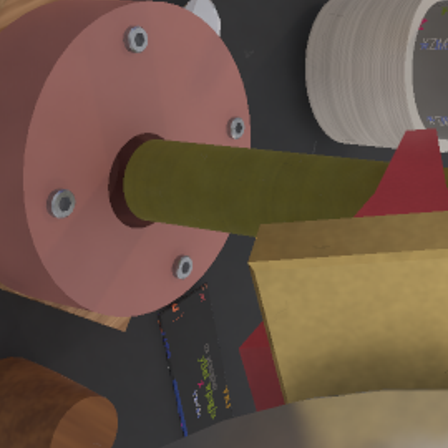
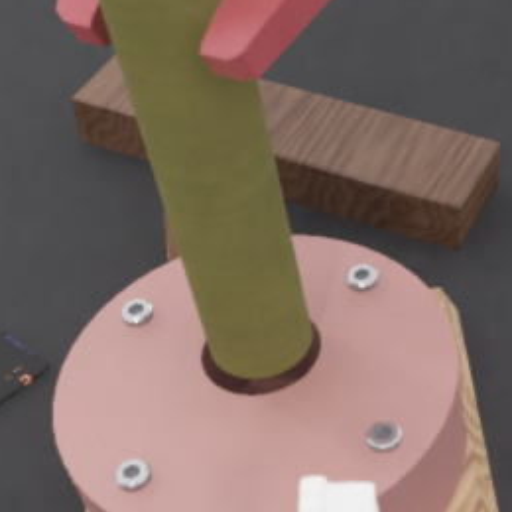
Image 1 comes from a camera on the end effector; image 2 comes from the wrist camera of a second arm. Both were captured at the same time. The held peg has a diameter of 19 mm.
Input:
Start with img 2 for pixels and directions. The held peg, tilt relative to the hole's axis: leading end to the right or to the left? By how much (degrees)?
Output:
0 degrees
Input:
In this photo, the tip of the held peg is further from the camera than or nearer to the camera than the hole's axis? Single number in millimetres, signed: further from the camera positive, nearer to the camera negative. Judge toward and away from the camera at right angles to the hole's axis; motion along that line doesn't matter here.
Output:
0
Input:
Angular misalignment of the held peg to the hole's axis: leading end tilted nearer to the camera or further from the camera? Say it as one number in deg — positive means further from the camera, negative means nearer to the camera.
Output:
1
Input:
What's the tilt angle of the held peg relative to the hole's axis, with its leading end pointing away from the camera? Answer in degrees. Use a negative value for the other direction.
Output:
1
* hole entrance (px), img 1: (144, 180)
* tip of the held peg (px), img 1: (147, 179)
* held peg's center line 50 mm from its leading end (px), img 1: (335, 202)
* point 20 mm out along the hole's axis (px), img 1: (214, 191)
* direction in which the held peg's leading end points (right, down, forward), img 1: [-0.92, -0.08, 0.39]
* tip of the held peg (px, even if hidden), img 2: (262, 346)
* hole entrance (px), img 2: (261, 349)
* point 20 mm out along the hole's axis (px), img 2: (239, 270)
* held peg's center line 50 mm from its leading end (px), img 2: (205, 128)
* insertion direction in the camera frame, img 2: [0.10, 0.62, 0.78]
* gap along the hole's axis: 1 mm
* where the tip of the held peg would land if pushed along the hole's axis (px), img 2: (263, 350)
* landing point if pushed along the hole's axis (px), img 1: (143, 178)
